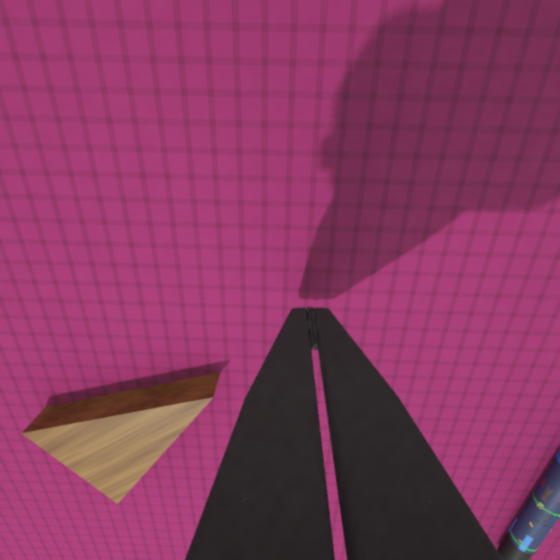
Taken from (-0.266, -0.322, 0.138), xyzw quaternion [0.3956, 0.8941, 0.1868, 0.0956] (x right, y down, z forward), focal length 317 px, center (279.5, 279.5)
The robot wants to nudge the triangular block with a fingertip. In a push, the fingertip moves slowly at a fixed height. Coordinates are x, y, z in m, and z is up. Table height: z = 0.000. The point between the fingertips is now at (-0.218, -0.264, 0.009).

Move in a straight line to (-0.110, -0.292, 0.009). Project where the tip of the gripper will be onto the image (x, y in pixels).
(136, 405)

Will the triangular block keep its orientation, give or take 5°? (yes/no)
no
